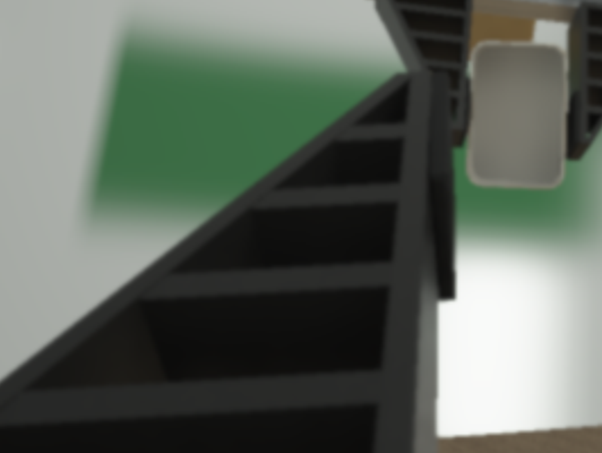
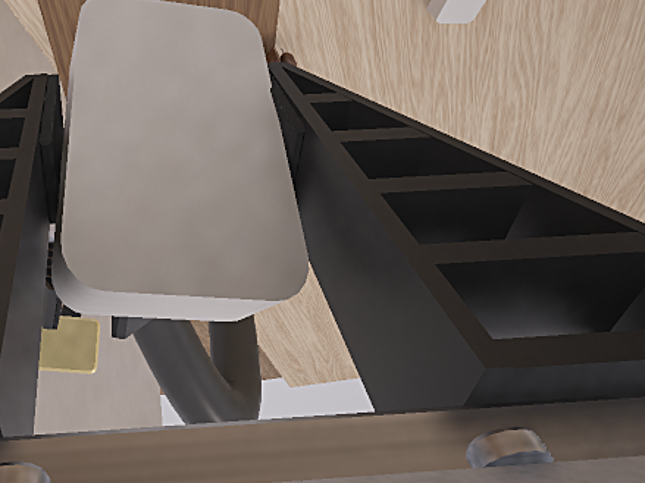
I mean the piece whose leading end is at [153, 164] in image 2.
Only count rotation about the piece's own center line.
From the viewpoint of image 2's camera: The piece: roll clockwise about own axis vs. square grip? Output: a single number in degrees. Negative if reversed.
4
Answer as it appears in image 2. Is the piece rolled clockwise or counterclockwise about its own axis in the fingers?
clockwise
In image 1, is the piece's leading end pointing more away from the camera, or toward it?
toward
